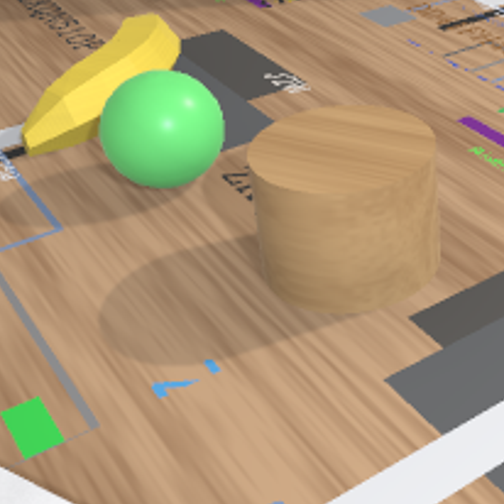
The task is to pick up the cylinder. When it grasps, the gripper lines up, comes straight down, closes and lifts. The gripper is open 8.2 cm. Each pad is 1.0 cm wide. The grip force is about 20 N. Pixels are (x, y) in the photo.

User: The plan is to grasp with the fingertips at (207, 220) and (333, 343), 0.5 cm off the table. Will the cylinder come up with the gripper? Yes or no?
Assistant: No
